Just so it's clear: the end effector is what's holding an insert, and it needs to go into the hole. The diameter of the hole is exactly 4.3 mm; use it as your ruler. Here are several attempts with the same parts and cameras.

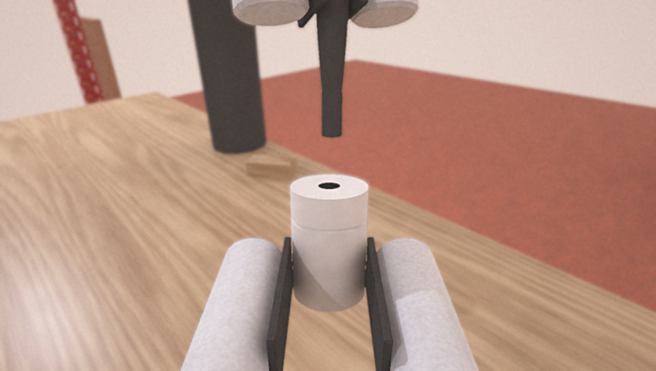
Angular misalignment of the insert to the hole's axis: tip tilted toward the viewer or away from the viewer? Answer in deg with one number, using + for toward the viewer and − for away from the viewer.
0
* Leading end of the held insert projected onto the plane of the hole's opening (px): (331, 184)

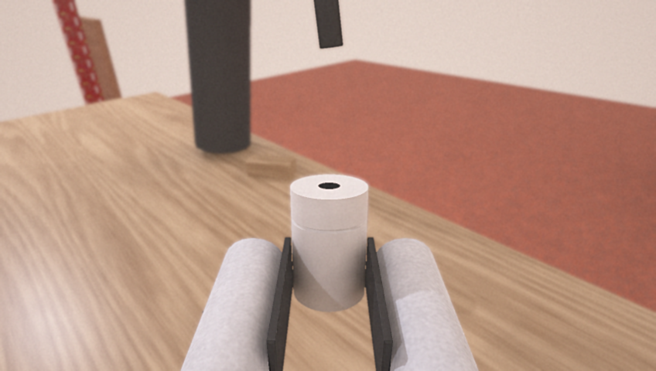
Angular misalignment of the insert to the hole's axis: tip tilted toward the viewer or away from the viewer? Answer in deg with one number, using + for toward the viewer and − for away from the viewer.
-3
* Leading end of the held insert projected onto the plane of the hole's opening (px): (331, 196)

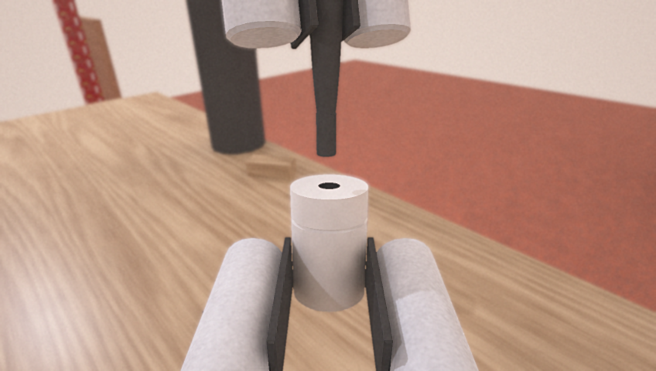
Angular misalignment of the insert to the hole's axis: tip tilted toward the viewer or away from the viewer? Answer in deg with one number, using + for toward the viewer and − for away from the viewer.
-2
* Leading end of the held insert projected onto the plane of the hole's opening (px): (326, 183)

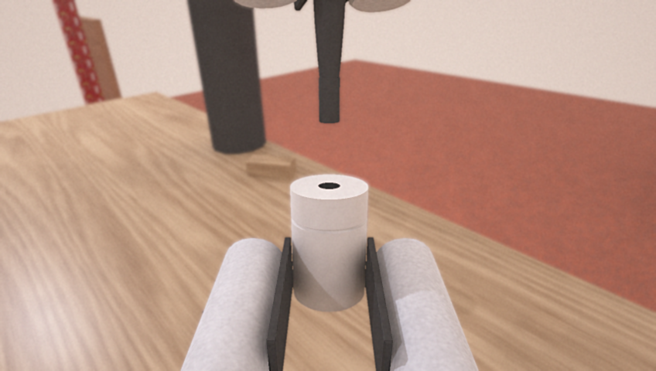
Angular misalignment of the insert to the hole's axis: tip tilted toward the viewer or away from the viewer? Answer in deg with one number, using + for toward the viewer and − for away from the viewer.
0
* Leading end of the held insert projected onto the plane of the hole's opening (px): (329, 185)

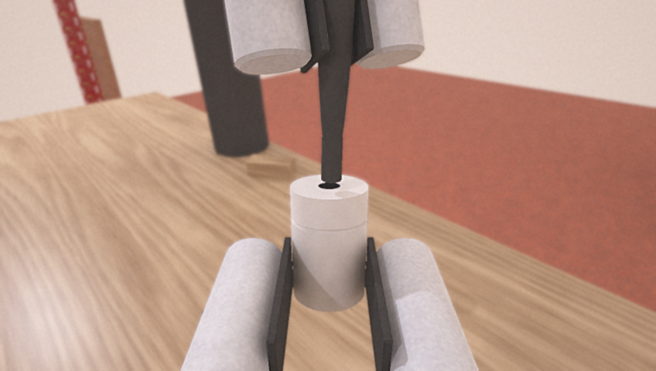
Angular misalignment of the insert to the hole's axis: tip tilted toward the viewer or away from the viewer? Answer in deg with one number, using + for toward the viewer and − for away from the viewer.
-2
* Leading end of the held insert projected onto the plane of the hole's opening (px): (331, 190)

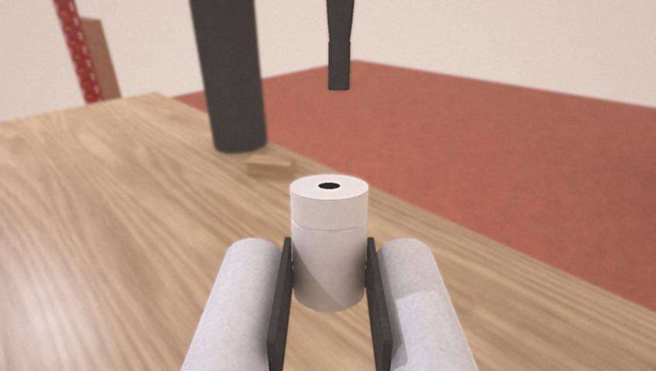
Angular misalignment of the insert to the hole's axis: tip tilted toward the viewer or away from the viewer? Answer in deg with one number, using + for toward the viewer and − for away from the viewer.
0
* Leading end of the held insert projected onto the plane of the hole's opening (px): (337, 187)

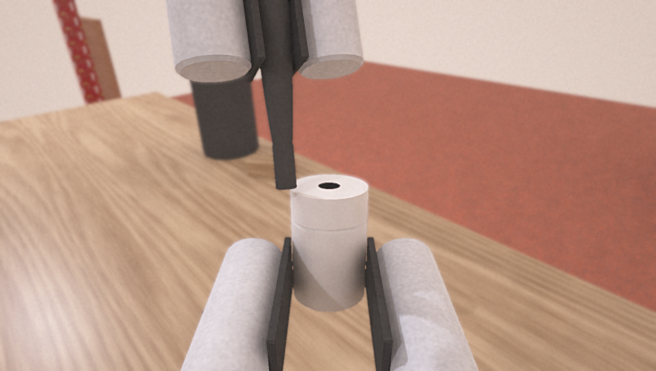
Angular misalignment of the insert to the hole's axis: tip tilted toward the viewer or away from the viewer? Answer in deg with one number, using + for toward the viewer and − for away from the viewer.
10
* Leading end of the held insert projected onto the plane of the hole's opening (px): (286, 193)

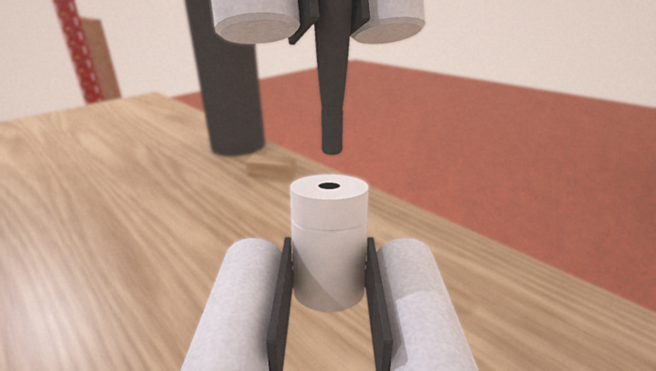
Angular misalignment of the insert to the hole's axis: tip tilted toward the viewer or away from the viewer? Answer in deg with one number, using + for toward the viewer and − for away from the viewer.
-17
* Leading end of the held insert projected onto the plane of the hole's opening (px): (331, 187)
